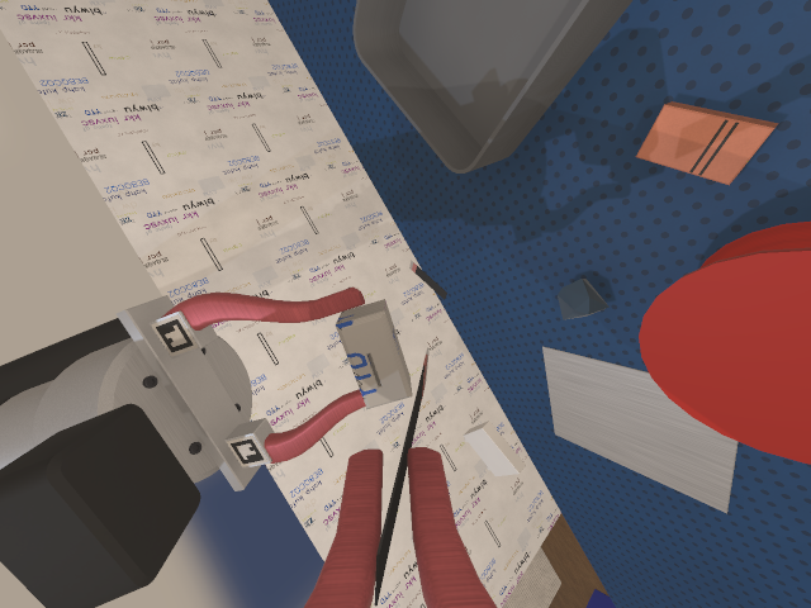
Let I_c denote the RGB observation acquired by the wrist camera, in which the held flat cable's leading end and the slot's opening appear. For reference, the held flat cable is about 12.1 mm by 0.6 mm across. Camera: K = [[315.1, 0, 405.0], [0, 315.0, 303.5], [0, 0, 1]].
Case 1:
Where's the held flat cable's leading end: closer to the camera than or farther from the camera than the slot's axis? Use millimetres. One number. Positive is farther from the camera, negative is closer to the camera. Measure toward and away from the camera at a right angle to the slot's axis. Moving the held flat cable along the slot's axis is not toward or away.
-4.0
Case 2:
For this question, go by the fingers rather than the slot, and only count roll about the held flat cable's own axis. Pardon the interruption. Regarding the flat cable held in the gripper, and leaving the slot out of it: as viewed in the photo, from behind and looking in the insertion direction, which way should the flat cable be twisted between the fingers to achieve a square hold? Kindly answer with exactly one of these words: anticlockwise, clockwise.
anticlockwise
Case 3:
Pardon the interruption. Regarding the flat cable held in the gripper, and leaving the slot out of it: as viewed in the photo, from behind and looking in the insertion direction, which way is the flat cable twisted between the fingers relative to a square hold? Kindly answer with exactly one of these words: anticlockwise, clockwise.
clockwise
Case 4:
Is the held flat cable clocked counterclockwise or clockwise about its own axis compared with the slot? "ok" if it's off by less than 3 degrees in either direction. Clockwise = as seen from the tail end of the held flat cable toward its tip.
clockwise
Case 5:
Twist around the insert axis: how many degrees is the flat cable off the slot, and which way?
20°, clockwise
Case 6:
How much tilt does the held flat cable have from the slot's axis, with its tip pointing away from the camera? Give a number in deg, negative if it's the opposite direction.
-4
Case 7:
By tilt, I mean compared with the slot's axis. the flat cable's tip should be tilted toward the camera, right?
no
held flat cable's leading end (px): (426, 364)
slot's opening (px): (374, 370)
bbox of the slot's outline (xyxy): [366, 353, 381, 387]
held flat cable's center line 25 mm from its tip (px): (414, 419)
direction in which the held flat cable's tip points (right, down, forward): [0.18, -0.35, 0.92]
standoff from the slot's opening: 6.0 mm
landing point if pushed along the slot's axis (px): (424, 356)
